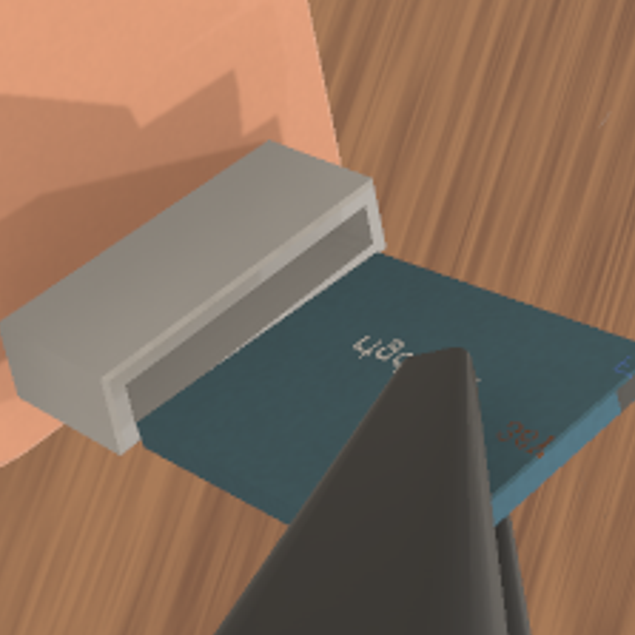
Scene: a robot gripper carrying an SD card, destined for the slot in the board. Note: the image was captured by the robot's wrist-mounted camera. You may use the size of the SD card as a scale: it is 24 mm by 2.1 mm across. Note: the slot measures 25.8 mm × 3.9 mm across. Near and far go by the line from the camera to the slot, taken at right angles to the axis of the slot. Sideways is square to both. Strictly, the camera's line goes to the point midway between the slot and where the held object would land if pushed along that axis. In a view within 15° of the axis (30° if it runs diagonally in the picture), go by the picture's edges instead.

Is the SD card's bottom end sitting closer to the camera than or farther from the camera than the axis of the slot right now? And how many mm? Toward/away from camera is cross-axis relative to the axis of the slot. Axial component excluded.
1.7 mm closer
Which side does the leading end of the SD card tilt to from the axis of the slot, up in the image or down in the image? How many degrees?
1 degree down
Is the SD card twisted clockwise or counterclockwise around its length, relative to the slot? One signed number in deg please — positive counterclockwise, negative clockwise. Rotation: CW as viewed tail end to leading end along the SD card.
0
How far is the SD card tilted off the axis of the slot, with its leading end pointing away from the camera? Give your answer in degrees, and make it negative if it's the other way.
8
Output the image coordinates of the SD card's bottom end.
(265, 343)
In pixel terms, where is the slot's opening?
(257, 309)
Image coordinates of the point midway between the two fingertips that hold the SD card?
(454, 411)
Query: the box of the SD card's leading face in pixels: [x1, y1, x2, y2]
[134, 251, 381, 446]
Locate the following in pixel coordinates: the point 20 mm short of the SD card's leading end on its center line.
(430, 414)
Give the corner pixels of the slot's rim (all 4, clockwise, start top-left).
(125, 385), (365, 205), (373, 243), (136, 427)
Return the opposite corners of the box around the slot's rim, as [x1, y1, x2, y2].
[125, 205, 373, 427]
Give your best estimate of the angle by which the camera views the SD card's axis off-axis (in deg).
40
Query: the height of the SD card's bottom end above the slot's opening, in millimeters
3.9
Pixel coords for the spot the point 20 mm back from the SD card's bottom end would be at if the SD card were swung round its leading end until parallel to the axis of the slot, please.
(449, 431)
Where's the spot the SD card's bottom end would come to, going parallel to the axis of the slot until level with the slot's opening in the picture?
(232, 327)
